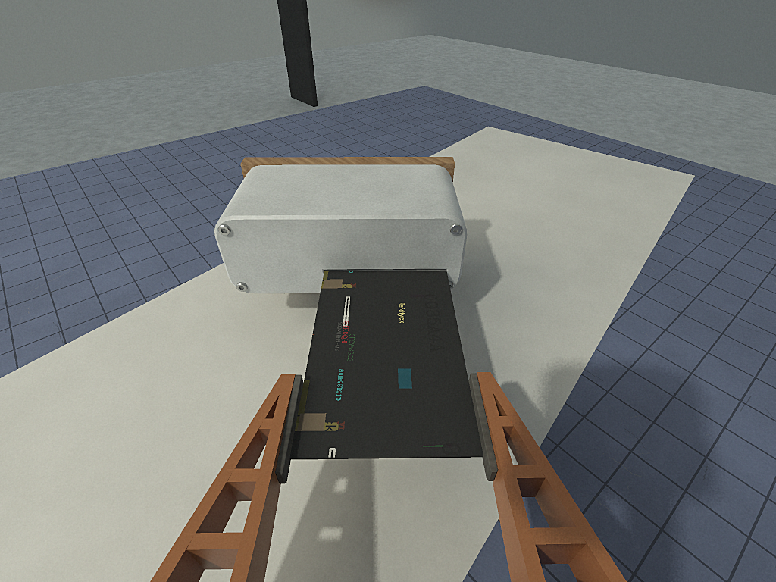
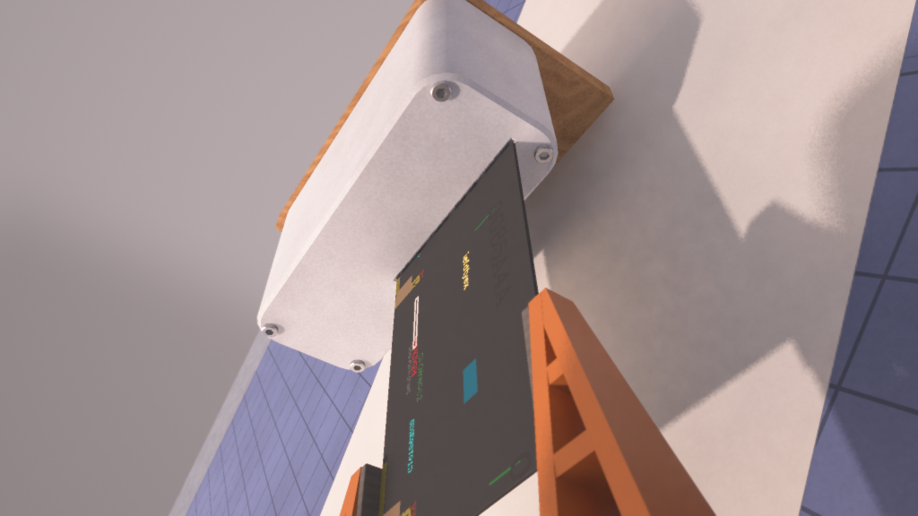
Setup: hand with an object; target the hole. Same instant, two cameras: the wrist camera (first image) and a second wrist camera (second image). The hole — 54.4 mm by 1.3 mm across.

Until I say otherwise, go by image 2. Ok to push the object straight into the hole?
Yes. It's lined up and straight, so push it straight in.
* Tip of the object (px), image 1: [385, 271]
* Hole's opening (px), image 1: [385, 271]
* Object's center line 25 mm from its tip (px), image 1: [385, 309]
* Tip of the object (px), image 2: [451, 217]
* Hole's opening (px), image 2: [450, 216]
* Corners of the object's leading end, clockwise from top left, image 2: [508, 145], [511, 147], [402, 278], [399, 277]
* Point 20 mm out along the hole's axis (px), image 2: [451, 267]
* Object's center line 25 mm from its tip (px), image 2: [452, 281]
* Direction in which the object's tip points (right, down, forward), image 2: [-0.01, -0.65, 0.76]
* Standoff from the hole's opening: 0.2 mm
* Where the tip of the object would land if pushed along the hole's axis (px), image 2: [451, 216]
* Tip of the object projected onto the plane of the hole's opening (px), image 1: [385, 271]
